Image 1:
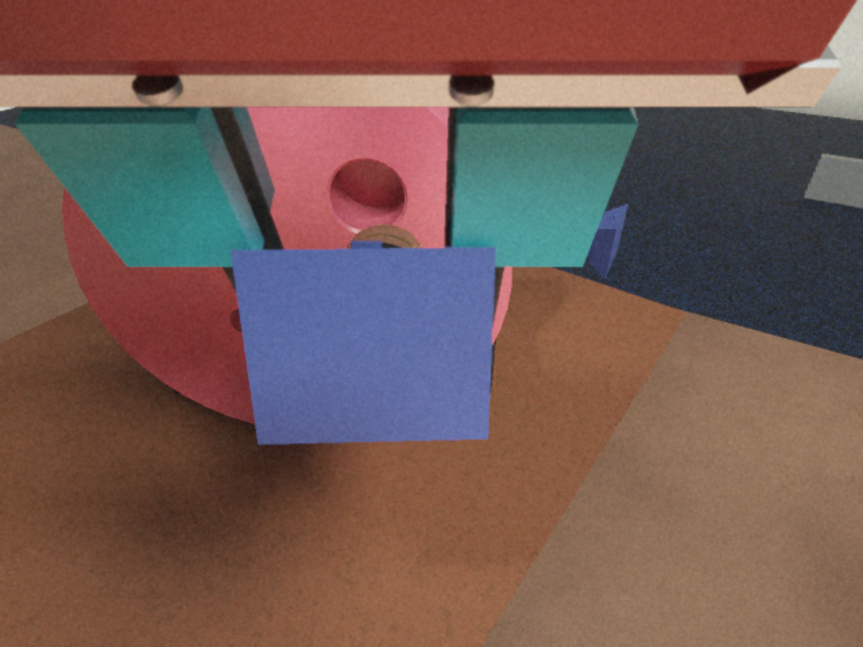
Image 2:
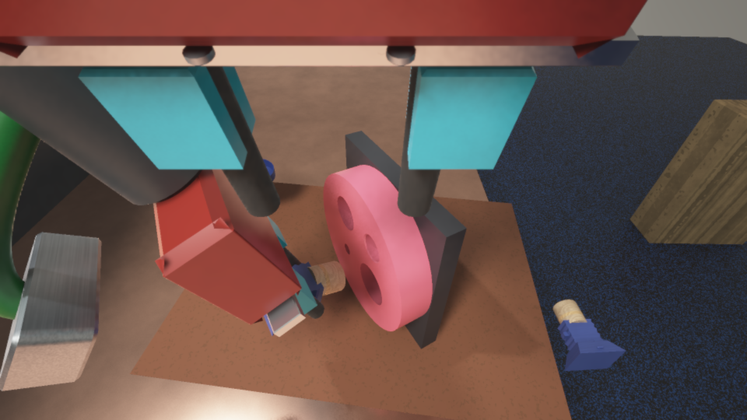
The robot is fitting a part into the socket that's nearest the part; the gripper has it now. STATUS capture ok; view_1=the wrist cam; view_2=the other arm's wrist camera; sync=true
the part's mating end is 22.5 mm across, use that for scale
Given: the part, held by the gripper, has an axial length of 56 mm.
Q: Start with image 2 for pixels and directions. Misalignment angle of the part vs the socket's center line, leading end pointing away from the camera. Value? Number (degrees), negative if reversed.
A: 14
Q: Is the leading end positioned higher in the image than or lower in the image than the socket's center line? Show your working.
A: Leading end at (338, 275), socket at (371, 248)
Gap along the axis ≈ 32.9 mm
Pushed straight in, it lands at (376, 259)
Its miss has a component of 11.5 px toward the bottom of the picture
Scale that way ≈ 1.27 px/mm
Offset = 11.5 / 1.27 = 9.1 mm
=> Lower
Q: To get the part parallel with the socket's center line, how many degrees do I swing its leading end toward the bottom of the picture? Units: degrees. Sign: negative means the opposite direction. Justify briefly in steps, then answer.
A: Leading end at (338, 275)
20 mm back along its center line: (313, 281)
If it were straight, that would be at (313, 286)
The difference has a component of 3.7 px toward the top of the picture
At about 1.39 px/mm, that's 3.7 / 1.39 = 2.7 mm
Its back end leans asin(2.7 / 20) = 8° that way, so its leading end points toward the bottom of the picture
=> -8
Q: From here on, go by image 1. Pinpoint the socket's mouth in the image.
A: (366, 198)
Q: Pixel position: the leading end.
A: (385, 266)
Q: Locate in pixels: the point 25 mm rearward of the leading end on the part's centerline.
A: (379, 295)
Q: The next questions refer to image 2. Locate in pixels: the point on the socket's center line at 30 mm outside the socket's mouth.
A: (337, 262)
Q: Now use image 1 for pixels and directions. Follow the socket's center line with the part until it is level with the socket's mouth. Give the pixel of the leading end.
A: (392, 212)
